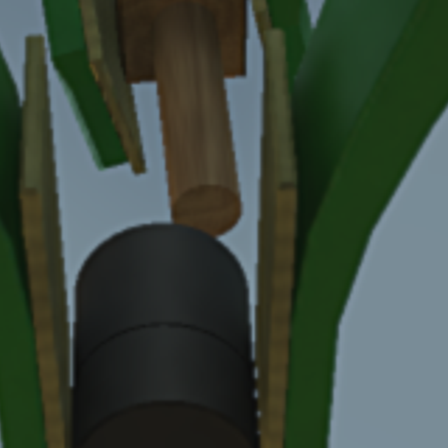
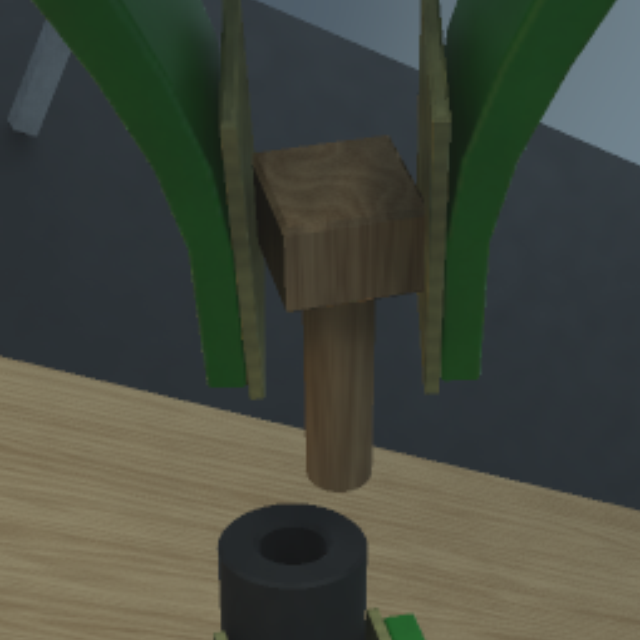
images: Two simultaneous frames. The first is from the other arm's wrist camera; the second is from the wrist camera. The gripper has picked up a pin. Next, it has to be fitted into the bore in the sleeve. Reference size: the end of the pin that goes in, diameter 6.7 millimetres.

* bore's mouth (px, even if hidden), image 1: [161, 296]
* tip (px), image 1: [206, 212]
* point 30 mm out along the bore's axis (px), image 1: [156, 110]
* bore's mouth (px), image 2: [292, 542]
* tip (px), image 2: [339, 470]
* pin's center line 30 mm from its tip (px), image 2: [338, 211]
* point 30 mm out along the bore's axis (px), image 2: [290, 276]
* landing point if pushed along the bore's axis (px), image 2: [338, 547]
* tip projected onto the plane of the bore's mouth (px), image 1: [209, 275]
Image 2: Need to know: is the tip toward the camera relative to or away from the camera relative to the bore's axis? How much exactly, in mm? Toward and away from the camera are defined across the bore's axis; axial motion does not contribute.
toward, 0.9 mm
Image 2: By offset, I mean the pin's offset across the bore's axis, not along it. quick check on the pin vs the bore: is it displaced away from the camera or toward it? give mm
toward the camera, 0.9 mm
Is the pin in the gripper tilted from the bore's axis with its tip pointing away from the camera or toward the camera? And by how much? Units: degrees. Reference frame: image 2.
away, 10°
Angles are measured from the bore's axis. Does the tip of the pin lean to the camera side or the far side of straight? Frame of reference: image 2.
It leans to the far side, by 10°.
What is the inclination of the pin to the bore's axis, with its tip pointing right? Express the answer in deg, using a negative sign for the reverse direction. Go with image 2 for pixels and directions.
1
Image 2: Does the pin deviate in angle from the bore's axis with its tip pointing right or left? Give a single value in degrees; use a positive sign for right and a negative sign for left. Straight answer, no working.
1
